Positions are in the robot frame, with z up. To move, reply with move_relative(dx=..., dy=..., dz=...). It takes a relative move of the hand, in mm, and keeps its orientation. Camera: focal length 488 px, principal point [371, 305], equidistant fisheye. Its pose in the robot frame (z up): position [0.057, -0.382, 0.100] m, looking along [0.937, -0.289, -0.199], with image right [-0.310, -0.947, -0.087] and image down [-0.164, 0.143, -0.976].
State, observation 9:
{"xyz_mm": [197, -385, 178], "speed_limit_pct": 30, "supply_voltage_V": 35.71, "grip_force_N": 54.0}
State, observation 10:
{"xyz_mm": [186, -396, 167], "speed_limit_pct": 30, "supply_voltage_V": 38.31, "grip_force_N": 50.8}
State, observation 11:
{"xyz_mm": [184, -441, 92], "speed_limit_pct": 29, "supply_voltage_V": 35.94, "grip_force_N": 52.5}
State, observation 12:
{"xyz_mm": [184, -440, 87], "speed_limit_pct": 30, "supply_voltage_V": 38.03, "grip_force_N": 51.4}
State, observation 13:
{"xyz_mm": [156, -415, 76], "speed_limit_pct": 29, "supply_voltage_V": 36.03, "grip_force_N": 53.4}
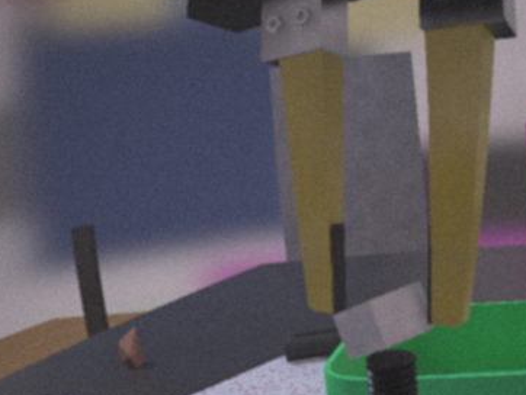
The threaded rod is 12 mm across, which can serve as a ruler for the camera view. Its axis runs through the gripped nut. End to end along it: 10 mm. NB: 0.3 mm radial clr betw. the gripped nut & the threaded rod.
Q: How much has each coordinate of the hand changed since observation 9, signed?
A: [-41, -30, -102]
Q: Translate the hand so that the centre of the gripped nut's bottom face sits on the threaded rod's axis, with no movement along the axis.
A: move_relative(dx=1, dy=1, dz=0)
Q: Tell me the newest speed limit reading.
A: 29%
